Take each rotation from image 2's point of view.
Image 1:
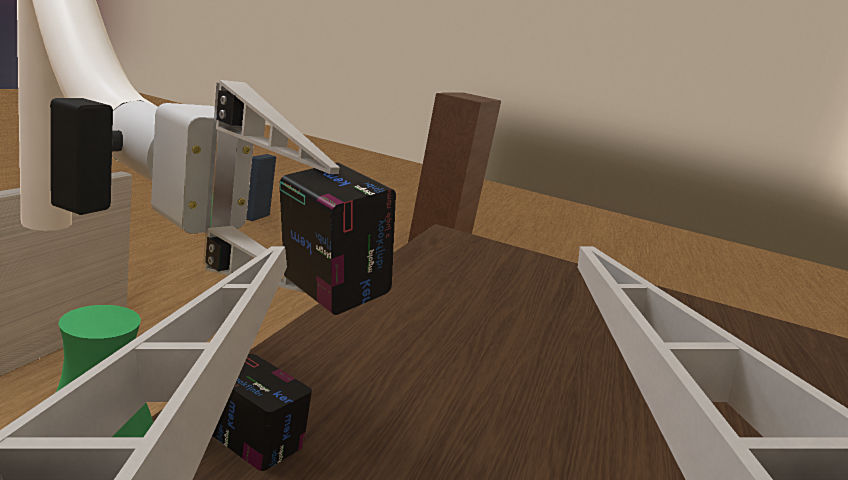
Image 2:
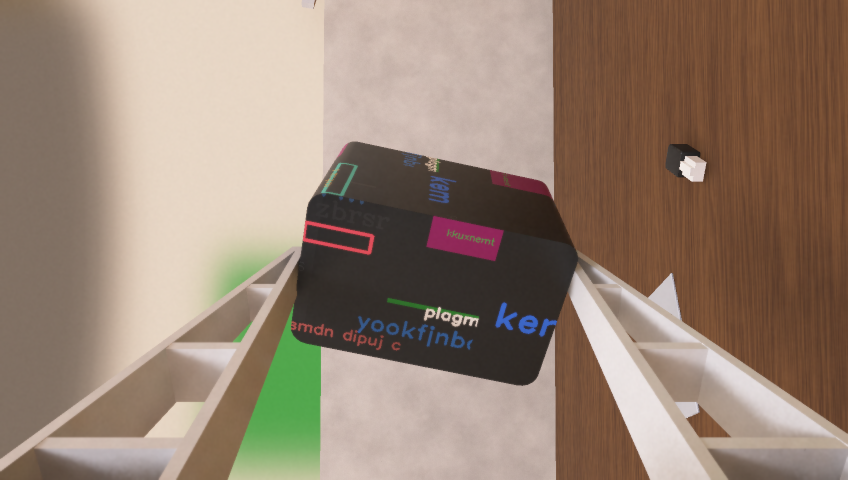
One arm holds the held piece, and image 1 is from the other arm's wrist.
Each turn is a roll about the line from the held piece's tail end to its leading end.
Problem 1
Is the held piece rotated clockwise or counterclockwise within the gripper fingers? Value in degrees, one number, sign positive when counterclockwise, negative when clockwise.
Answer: -12
